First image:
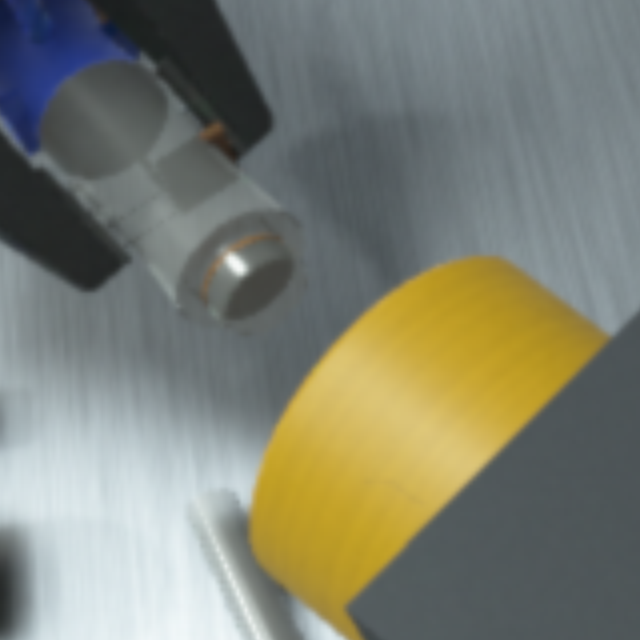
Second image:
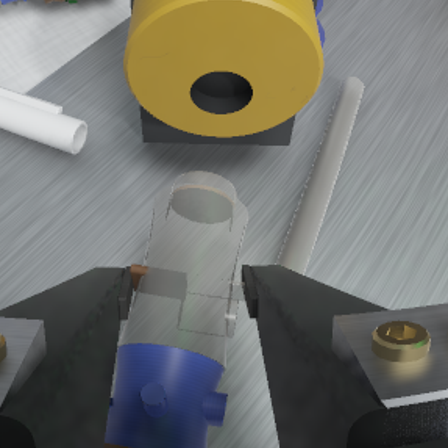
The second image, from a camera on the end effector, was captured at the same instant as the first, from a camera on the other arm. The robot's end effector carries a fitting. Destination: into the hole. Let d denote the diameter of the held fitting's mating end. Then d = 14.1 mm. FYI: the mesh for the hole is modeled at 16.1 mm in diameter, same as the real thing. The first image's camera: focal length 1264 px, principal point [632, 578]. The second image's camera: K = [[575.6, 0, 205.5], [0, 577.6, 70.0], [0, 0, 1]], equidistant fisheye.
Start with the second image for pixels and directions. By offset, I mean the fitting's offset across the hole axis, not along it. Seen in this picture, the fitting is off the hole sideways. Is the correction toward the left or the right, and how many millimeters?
Toward the right, 3.6 mm
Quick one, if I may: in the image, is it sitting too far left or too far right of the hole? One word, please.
left
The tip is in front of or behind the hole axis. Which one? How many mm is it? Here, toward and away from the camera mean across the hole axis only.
In front, 0.6 mm
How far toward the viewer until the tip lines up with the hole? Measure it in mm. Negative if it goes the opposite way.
-0.6
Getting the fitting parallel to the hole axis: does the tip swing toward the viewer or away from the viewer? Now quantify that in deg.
0°
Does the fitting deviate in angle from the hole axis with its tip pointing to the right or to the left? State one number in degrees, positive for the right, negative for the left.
8
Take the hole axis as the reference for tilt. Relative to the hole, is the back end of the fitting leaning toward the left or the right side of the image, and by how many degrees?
Toward the left side, 8 degrees
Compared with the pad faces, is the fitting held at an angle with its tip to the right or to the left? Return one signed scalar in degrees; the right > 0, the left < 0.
11
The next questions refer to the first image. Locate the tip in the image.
[267, 297]
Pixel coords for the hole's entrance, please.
[404, 441]
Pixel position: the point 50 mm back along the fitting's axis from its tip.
[68, 80]
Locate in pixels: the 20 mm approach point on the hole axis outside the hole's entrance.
[297, 355]
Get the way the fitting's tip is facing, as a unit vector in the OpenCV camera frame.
[0.66, 0.70, -0.26]
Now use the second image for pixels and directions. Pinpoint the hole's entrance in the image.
[221, 93]
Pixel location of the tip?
[205, 188]
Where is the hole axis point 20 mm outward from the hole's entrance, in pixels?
[221, 156]
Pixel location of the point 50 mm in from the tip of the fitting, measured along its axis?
[159, 412]
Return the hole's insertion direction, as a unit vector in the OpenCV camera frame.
[0.02, -0.70, 0.71]
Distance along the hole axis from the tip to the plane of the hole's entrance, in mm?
29.4 mm
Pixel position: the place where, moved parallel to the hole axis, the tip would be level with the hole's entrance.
[207, 91]
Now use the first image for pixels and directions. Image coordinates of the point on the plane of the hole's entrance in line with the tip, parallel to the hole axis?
[422, 421]
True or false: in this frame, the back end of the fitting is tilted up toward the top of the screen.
True
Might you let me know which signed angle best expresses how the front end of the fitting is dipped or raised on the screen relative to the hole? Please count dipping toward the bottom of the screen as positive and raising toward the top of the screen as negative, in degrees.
+8°
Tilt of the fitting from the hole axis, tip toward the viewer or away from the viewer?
Toward
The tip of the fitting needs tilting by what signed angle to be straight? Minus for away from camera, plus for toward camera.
-2°
